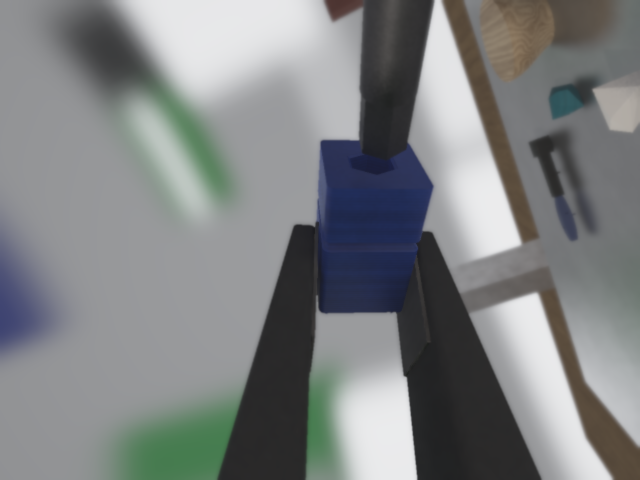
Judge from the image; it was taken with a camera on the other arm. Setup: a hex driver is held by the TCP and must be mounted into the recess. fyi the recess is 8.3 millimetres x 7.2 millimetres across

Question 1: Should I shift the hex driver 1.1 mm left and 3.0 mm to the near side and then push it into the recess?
No. That move goes the wrong way. Swing the hex driver's rear end 18.7° to the far side, pivoting on its tip. Move the hex driver 1.1 mm left and 3.0 mm to the far side. Then guide it straight in.
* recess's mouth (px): [372, 161]
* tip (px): [381, 145]
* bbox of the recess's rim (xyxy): [350, 151, 394, 172]
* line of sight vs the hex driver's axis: 48.1°
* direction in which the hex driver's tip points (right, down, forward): [0.04, 0.56, 0.83]
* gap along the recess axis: 4.5 mm
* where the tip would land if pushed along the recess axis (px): [377, 170]
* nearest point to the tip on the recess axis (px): [375, 136]
